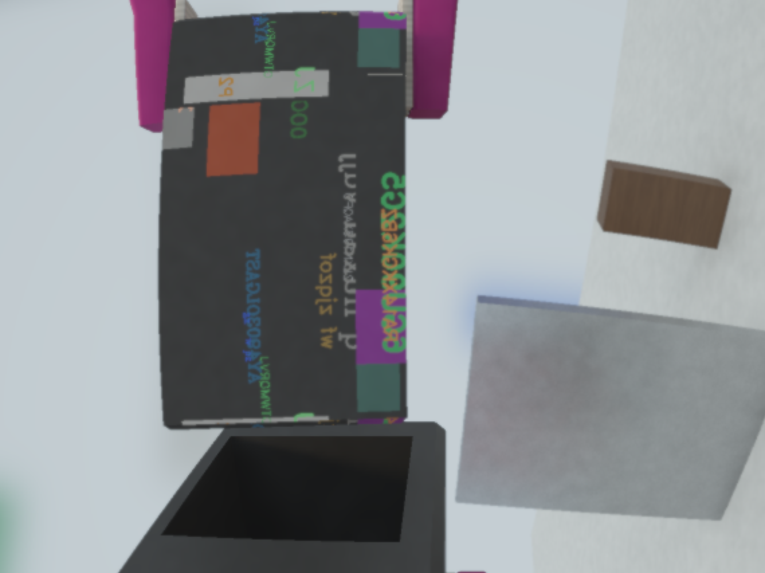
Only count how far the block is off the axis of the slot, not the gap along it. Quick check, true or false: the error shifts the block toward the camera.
False
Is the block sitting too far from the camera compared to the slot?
Yes
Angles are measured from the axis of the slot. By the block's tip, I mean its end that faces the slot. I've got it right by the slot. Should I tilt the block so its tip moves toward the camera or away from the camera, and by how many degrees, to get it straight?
Tip away from the camera, 15°
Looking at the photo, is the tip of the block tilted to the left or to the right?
To the left.
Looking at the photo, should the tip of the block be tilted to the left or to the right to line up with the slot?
To the right.
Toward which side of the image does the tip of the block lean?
Left
